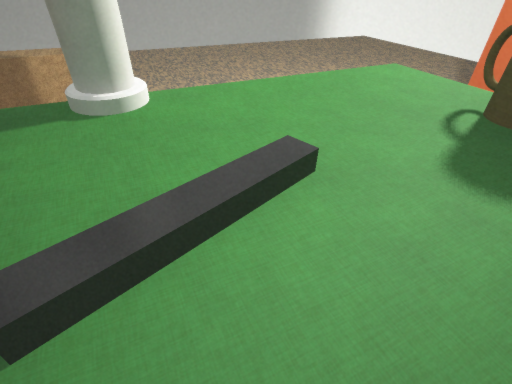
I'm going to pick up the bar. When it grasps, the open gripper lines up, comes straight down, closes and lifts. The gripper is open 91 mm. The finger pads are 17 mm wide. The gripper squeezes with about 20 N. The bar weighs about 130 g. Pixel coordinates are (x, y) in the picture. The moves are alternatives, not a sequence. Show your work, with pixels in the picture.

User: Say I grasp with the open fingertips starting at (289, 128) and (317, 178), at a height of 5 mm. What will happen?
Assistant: Way in: clear.
The fingers overlap it by 16 mm from their tips.
They only catch its edge, so the first finger pushes it aside.
Answer: A finger catches its edge, and pushes it aside.

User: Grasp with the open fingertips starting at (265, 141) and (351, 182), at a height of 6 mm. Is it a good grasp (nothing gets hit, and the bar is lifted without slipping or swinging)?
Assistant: Way in: clear.
The fingers overlap it by 15 mm from their tips.
Width at the pads: 31 mm
Once gripped, the pads press on it head-on.
Weight: about 130 g
Center of mass: (197, 209), 105 mm horizontally from the middle of where it's gripped
The pads can hold that.
Answer: Yes

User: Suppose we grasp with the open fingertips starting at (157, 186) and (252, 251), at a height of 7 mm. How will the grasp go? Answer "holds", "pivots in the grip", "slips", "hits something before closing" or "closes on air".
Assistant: Way in: clear.
The fingers overlap it by 15 mm from their tips.
Width at the pads: 32 mm
Once gripped, the pads press on it head-on.
Weight: about 130 g
Center of mass: (197, 209), 1 mm horizontally from the middle of where it's gripped
The pads can hold that.
Answer: holds

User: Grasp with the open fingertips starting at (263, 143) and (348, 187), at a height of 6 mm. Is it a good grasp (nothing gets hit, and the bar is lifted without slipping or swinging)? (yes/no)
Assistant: Way in: clear.
The fingers overlap it by 16 mm from their tips.
Width at the pads: 31 mm
Once gripped, the pads press on it head-on.
Weight: about 130 g
Center of mass: (197, 209), 102 mm horizontally from the middle of where it's gripped
The pads can hold that.
Answer: yes

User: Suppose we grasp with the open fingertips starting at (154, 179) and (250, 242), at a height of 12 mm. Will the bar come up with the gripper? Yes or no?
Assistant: Way in: clear.
The fingers overlap it by 9 mm from their tips.
Width at the pads: 32 mm
Once gripped, the pads press on it head-on.
Weight: about 130 g
Center of mass: (197, 209), 0 mm horizontally from the middle of where it's gripped
The pads can hold that.
Answer: Yes

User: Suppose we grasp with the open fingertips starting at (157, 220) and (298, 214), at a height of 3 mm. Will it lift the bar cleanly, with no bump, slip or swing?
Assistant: Way in: a finger hits the bar at (148, 206).
Answer: No
